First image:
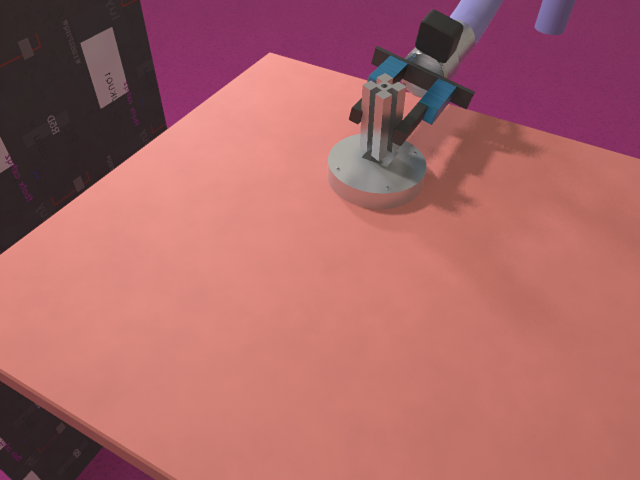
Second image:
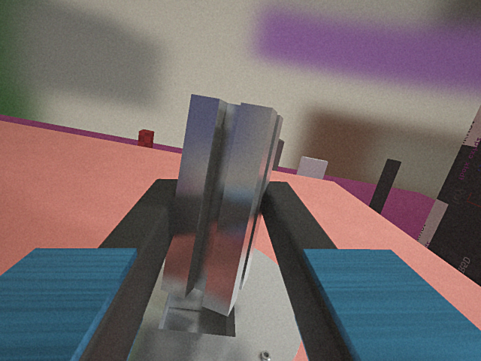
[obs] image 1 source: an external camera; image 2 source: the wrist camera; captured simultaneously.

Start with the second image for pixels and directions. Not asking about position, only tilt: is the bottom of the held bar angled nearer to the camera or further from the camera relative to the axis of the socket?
nearer
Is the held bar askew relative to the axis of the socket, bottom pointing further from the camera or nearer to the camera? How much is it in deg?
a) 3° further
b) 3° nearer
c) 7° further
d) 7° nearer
d
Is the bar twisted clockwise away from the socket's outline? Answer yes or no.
Yes
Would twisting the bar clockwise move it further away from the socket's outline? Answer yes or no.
Yes
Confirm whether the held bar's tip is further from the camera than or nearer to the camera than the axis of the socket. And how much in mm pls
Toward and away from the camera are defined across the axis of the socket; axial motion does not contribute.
1.7 mm further
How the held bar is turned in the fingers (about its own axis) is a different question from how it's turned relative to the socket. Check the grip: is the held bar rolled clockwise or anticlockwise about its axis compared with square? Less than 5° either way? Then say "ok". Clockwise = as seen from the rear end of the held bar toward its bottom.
clockwise
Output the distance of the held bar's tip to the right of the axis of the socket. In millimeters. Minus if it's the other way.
+1.3
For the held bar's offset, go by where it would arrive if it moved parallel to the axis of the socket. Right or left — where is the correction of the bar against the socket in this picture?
Left
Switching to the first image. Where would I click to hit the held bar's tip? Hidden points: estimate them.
[379, 147]
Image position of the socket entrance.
[380, 154]
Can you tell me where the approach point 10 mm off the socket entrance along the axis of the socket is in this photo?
[381, 147]
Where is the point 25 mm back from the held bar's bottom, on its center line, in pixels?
[380, 129]
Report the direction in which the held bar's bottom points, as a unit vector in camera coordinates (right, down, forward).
[0.03, 0.62, 0.78]
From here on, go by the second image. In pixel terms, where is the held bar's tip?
[208, 283]
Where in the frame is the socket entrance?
[201, 303]
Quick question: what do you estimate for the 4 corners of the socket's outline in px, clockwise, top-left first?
[173, 275], [233, 283], [235, 337], [158, 328]
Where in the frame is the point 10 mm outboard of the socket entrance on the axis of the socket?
[204, 285]
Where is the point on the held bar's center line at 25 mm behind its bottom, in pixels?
[217, 232]
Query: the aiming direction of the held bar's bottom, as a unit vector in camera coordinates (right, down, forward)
[-0.20, 0.96, 0.18]
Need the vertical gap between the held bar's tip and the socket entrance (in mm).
9.9
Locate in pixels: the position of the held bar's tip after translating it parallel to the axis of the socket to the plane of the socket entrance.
[204, 300]
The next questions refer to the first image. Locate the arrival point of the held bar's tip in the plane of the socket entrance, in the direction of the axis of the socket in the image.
[378, 155]
